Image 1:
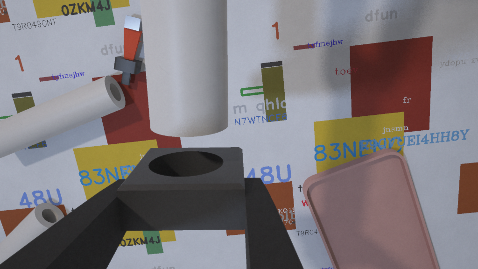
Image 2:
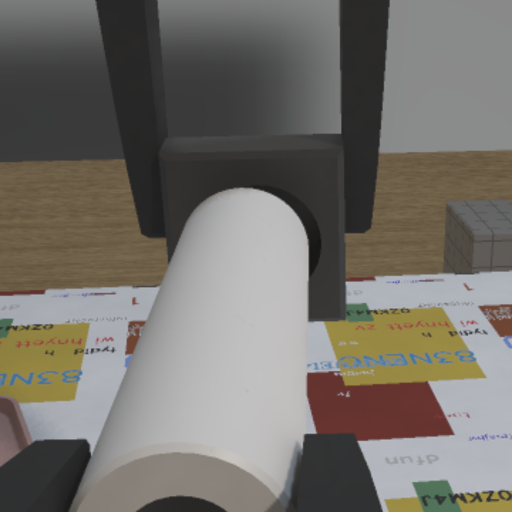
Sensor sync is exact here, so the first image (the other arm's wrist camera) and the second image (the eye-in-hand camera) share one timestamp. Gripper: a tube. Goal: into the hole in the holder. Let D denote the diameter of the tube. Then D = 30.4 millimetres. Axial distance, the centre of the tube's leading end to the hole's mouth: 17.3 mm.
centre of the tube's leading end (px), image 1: [189, 125]
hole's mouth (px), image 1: [186, 162]
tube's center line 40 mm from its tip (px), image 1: [185, 18]
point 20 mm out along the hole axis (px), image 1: [184, 116]
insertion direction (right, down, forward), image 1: [0.01, 0.96, 0.27]
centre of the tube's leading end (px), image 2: [244, 250]
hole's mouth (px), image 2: [260, 244]
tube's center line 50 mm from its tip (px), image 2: [228, 328]
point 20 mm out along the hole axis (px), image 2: [257, 272]
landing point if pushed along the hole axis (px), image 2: [248, 227]
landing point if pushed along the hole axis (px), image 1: [191, 166]
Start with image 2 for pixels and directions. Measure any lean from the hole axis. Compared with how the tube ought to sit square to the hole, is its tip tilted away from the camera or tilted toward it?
Away from the camera
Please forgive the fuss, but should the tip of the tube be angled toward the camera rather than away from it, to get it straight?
Yes
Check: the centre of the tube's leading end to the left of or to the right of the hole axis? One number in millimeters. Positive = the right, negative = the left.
-3.6
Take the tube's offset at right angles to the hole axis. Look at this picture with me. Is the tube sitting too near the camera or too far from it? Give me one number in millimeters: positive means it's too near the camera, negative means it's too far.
+4.1 mm
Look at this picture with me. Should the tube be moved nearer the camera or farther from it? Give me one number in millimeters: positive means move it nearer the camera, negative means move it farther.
-4.1 mm
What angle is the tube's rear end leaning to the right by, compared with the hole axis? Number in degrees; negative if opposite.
-0.8
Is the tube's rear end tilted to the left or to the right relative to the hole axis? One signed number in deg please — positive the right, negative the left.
-0.8
